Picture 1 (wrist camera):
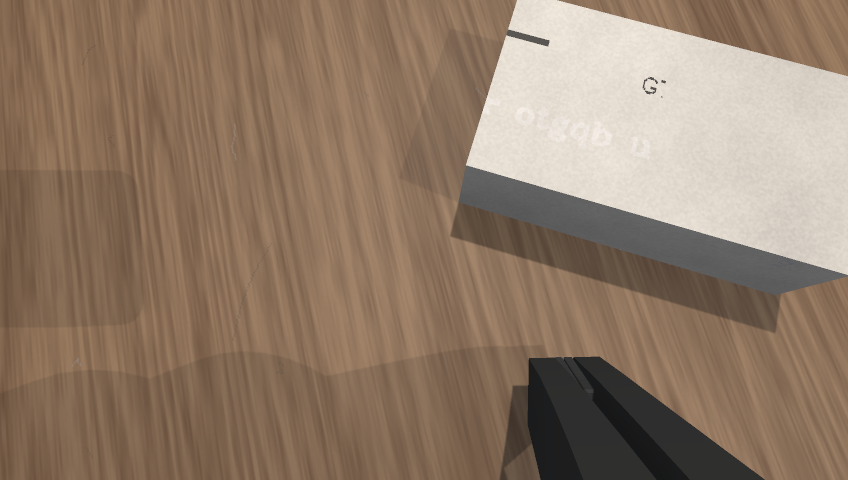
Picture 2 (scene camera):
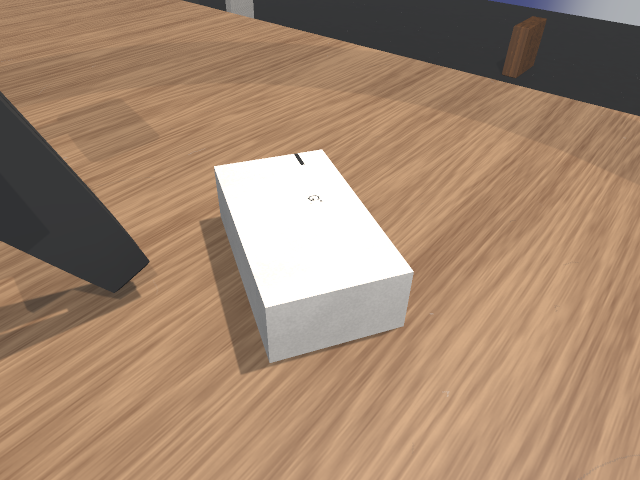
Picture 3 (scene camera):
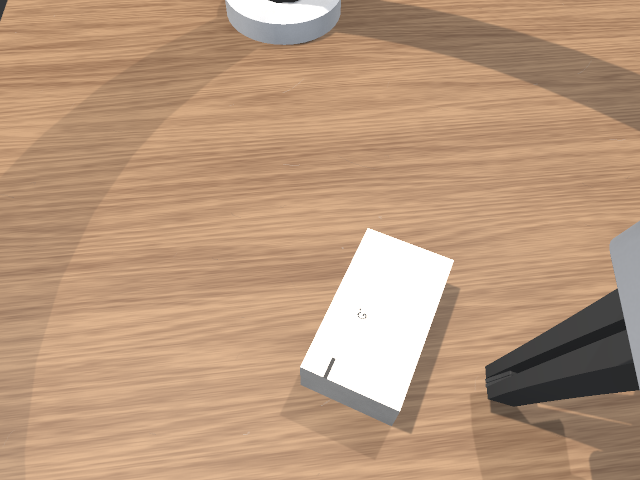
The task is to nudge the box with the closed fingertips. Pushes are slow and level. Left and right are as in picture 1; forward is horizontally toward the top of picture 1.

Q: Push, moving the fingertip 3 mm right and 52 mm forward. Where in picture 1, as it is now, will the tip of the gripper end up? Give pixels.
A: (560, 166)

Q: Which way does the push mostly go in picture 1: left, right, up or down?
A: up

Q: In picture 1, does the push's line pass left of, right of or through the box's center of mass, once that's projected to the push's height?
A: Left of it

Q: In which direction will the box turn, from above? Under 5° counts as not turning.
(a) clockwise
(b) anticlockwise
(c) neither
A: a
